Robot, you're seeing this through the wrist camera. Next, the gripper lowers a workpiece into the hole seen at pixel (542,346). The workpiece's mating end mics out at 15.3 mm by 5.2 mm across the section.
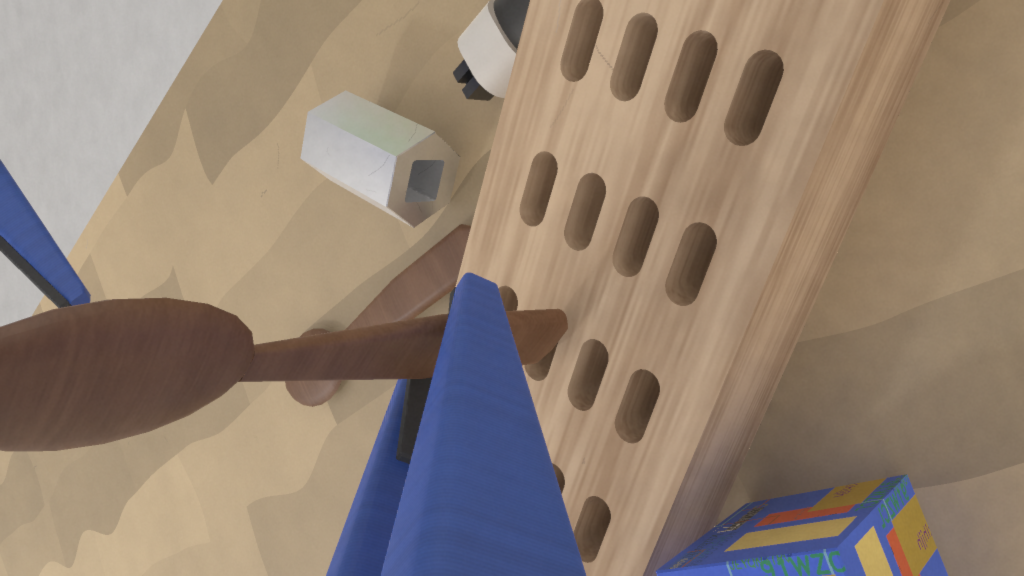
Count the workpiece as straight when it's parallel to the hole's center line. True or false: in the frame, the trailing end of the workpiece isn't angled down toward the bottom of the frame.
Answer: True
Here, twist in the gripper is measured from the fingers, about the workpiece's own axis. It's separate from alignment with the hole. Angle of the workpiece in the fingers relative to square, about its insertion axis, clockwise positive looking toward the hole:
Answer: -4°
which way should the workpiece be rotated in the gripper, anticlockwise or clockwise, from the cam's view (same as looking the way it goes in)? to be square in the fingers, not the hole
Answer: clockwise
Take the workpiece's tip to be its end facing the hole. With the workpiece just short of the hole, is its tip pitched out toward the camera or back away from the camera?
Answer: Back away from the camera
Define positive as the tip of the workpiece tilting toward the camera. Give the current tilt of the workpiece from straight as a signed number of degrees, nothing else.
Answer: -4
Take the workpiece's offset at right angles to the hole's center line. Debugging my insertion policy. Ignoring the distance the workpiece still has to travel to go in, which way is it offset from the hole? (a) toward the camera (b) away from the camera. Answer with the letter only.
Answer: a
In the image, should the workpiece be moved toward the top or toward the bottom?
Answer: Bottom
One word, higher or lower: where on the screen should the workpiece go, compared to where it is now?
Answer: lower
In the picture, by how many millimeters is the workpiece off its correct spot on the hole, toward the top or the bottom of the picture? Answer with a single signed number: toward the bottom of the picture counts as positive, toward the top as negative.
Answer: -1.6 mm
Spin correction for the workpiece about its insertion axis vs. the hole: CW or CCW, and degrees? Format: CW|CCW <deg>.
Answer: CCW 16
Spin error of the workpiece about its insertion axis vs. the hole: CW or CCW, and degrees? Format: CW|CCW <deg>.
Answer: CW 16
